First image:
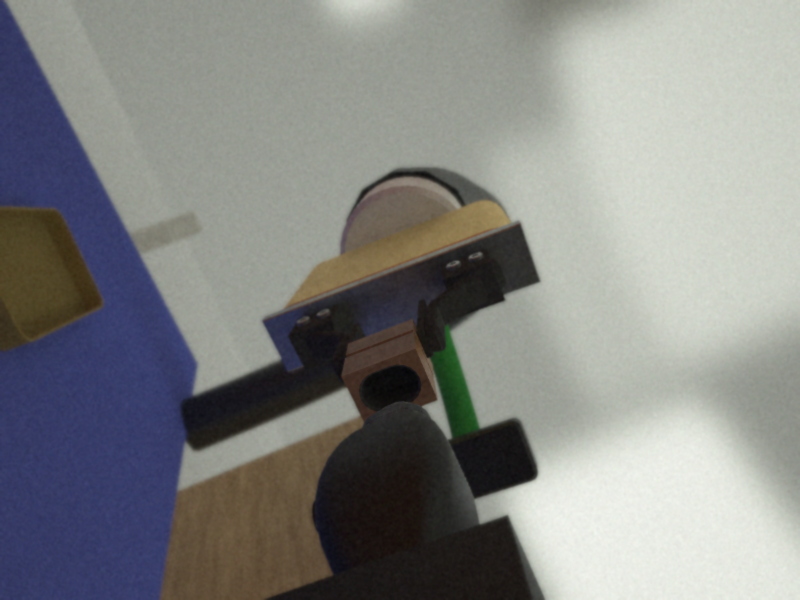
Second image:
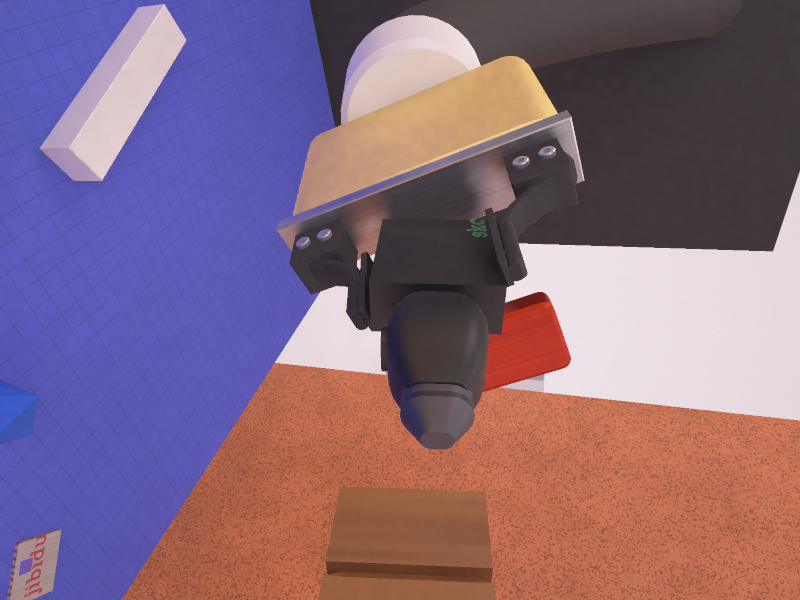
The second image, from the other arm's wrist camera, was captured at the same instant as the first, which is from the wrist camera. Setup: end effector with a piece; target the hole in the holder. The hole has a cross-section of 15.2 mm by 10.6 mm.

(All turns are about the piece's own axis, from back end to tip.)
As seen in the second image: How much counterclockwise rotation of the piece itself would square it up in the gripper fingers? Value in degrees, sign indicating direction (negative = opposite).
22
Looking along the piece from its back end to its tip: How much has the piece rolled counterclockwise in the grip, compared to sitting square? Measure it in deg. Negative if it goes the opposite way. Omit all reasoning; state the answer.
22
